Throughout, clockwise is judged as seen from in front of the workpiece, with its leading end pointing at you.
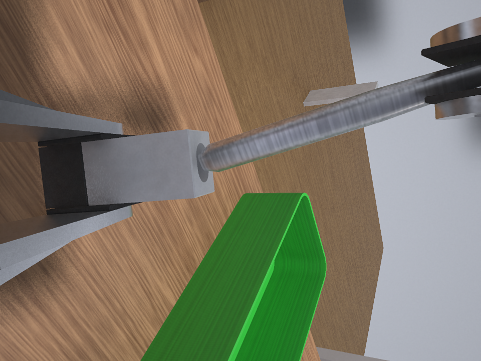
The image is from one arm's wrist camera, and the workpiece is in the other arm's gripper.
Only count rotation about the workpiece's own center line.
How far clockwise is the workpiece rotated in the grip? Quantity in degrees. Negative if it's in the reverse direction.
20
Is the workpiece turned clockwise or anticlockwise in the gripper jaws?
Clockwise
